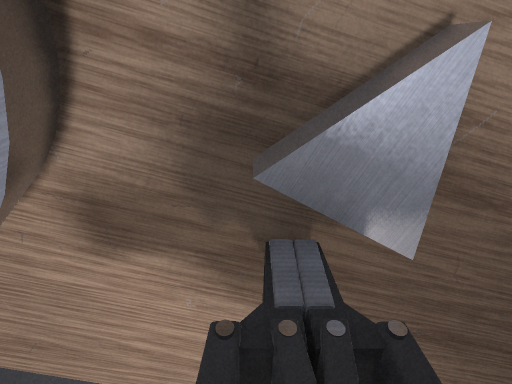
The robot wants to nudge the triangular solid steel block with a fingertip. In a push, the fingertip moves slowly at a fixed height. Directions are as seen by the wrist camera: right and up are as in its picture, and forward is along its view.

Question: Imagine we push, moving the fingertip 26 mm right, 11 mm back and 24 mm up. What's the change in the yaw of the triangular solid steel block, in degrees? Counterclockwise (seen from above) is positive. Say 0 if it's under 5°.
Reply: 27

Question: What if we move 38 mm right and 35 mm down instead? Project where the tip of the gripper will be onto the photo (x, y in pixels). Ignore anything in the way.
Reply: [396, 355]

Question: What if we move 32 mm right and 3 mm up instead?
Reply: [380, 248]
